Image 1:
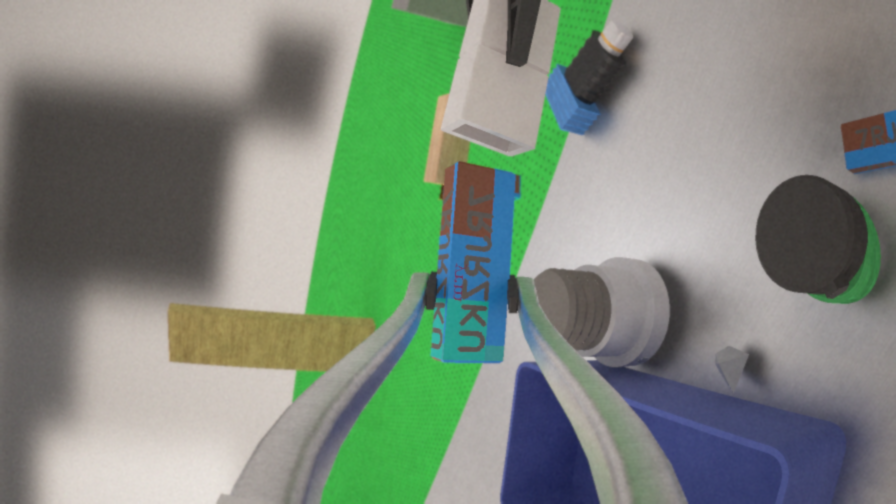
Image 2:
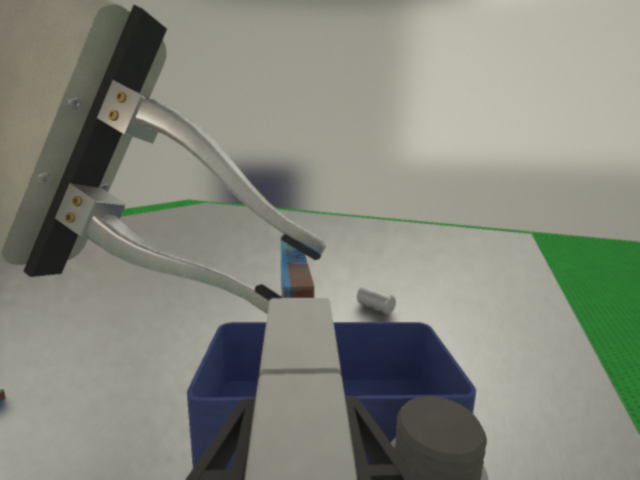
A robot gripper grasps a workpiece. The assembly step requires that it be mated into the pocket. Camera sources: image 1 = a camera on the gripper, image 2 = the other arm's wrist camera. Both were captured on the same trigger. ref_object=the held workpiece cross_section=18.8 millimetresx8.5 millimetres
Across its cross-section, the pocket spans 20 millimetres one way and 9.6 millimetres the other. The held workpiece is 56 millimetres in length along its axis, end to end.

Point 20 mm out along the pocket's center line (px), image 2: [299, 299]
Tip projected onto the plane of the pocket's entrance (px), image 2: [299, 340]
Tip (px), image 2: [299, 318]
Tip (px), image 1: [480, 169]
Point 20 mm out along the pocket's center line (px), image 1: [473, 202]
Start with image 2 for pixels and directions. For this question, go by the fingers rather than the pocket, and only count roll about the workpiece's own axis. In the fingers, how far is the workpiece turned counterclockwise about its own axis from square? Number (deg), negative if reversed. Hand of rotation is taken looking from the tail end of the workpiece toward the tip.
-27.4
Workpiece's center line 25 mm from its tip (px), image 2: [294, 285]
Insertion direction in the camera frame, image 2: [0.06, 0.38, -0.92]
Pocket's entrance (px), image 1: [487, 138]
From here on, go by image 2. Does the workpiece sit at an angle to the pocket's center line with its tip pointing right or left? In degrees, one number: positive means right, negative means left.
+4.0
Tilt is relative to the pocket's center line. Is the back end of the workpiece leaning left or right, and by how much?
Left, 4.0°
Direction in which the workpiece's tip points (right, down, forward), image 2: [0.13, 0.25, -0.96]
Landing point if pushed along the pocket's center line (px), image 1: [487, 138]
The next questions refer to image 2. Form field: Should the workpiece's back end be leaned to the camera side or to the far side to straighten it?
The back end should be leaned 7.6° to the camera side.
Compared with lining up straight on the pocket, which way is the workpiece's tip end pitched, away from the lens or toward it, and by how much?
Toward the lens, 7.6°
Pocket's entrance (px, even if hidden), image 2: [299, 340]
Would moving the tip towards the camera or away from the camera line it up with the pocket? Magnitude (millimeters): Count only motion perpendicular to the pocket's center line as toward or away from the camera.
0.0 mm
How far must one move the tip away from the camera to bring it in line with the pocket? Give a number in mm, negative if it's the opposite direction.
0.0
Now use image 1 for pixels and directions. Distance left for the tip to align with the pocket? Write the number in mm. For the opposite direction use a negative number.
0.0
